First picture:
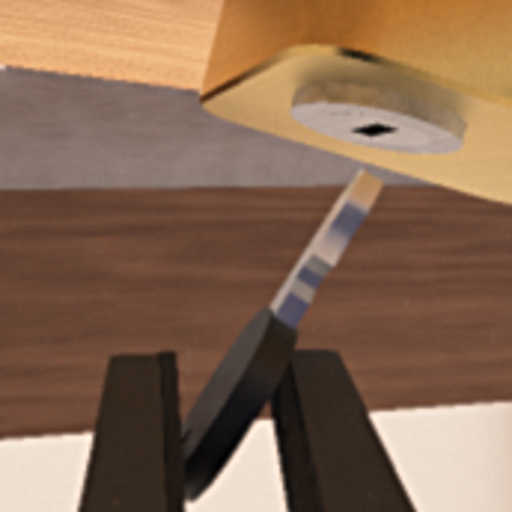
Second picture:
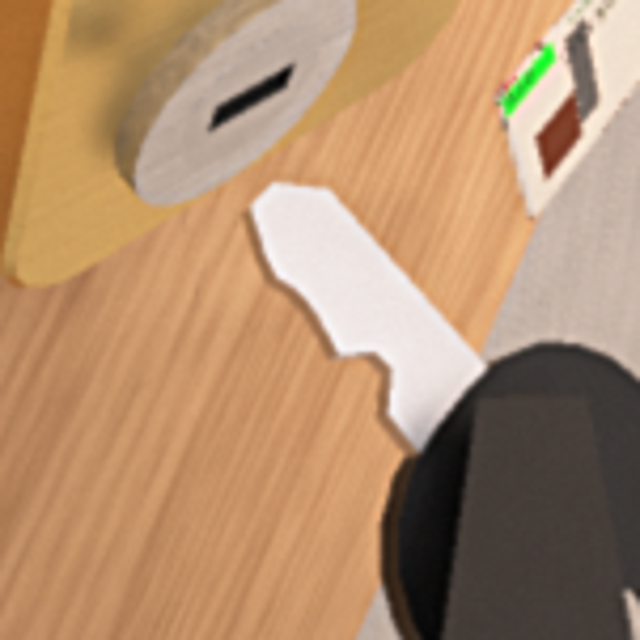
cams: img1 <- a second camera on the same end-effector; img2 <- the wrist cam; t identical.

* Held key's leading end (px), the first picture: [371, 176]
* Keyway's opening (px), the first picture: [374, 129]
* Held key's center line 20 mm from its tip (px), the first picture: [279, 321]
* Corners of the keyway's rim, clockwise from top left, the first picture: [349, 130], [377, 122], [400, 129], [371, 137]
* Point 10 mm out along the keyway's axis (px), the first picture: [356, 208]
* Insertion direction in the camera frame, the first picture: [0.25, -0.96, 0.13]
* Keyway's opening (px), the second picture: [252, 96]
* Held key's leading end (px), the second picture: [257, 198]
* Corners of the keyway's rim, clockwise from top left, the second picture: [215, 105], [295, 60], [286, 87], [206, 133]
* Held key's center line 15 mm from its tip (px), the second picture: [401, 361]
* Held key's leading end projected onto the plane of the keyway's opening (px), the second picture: [198, 134]
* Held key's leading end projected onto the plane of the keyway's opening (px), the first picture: [384, 122]
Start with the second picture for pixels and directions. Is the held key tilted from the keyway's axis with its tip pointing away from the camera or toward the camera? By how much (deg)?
19° toward
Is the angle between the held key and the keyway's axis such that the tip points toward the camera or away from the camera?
Toward
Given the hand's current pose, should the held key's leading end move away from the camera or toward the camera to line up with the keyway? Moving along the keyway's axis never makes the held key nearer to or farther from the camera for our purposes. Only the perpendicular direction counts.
Away
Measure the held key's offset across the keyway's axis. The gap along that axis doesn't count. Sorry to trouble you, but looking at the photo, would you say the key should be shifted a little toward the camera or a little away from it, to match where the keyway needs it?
away
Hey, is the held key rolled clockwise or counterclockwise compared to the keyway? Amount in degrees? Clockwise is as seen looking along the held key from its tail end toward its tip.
13° counterclockwise
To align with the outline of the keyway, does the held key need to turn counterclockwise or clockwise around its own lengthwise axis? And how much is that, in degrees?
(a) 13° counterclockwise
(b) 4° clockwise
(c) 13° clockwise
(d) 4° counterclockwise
c
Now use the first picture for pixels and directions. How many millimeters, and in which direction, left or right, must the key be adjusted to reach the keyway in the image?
1.0 mm, left
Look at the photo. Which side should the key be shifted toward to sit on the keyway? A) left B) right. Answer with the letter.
A
